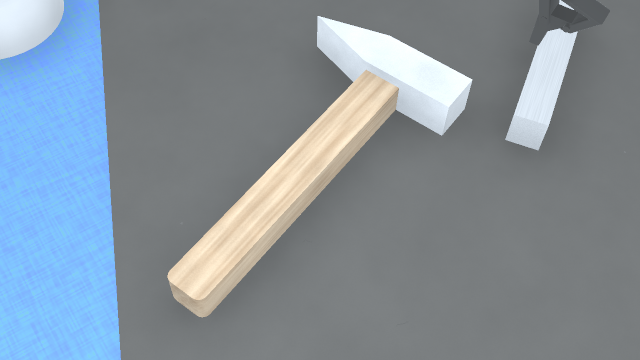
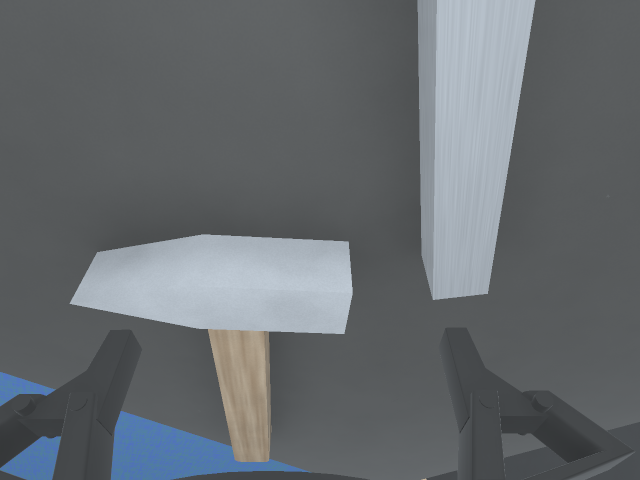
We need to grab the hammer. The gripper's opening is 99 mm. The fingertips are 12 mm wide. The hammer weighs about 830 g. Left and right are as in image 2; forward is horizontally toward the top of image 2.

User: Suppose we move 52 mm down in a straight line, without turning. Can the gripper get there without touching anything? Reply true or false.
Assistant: false
